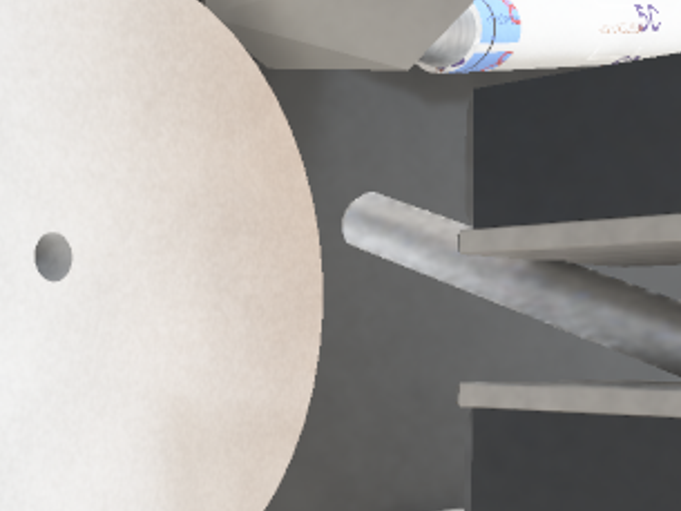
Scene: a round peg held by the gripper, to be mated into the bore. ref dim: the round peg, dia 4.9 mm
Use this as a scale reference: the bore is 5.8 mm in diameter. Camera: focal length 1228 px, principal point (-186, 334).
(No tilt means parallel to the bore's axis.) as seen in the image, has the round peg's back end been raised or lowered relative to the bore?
it's been lowered.
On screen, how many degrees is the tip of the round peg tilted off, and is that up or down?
23°, up
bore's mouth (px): (53, 256)
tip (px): (355, 215)
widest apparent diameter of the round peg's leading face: 39 px
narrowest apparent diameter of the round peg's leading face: 22 px
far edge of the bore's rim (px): (72, 255)
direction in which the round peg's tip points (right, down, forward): [-0.49, -0.39, 0.78]
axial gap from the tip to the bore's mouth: 38.8 mm
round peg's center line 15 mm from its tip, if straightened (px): (528, 199)
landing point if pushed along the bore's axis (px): (53, 244)
